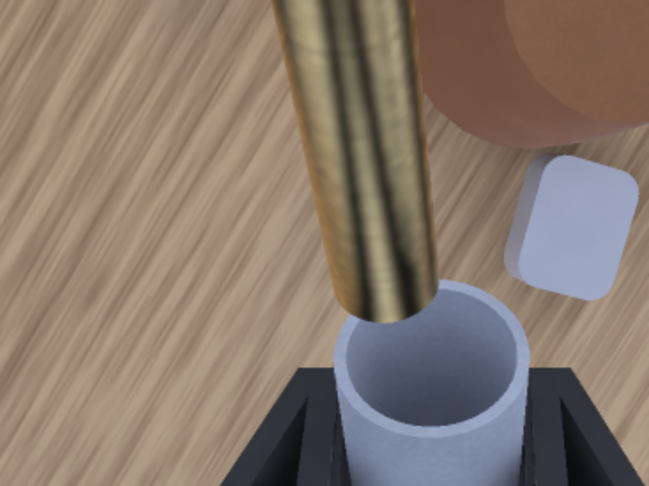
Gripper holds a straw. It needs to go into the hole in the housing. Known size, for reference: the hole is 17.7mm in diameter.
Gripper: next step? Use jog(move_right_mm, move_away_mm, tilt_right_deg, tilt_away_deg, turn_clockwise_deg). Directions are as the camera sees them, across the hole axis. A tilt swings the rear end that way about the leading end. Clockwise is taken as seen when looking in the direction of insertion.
jog(4.0, 1.1, 3, 0, 0)
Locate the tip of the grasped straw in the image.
(386, 280)
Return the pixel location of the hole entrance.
(431, 354)
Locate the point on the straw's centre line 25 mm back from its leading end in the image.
(353, 66)
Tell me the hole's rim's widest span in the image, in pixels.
171 px
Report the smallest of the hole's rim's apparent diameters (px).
138 px
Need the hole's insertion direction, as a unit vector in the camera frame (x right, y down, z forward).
[0.00, 0.55, 0.84]
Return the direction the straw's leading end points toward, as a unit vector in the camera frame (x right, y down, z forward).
[0.05, 0.54, 0.84]
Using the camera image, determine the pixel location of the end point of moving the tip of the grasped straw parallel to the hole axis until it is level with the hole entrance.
(393, 365)
